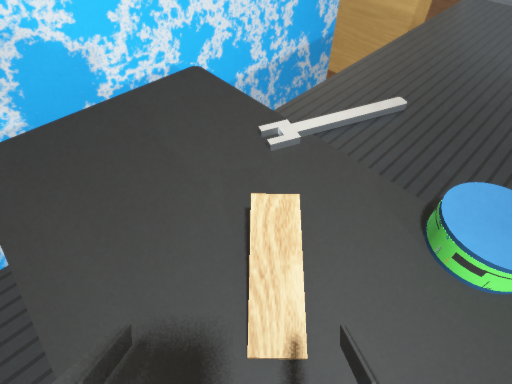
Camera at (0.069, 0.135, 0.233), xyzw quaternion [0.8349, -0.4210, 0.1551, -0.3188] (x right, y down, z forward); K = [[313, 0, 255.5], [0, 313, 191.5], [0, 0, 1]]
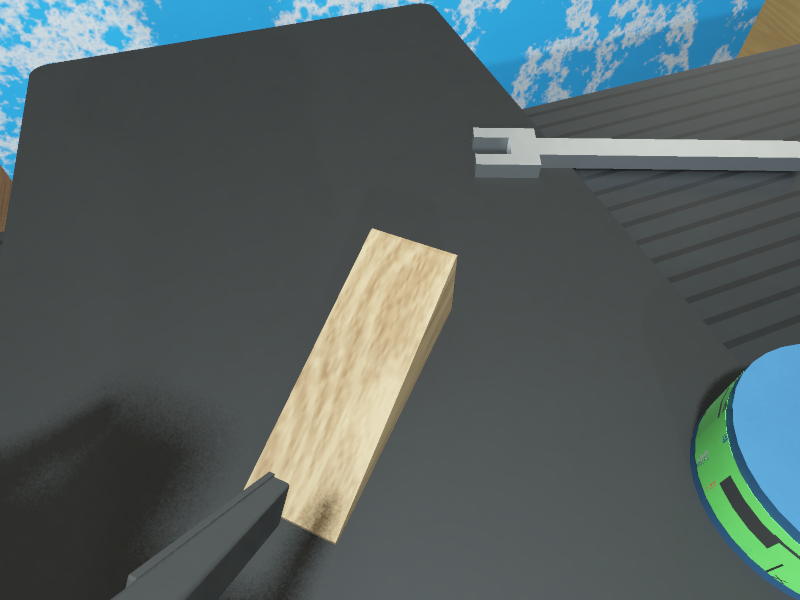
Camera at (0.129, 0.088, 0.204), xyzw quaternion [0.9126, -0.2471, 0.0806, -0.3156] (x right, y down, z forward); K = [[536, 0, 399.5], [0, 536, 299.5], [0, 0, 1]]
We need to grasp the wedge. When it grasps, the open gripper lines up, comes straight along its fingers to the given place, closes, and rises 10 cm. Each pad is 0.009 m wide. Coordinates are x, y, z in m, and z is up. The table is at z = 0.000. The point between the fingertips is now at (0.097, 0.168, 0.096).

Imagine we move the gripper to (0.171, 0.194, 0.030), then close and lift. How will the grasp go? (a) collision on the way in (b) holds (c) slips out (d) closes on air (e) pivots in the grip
d
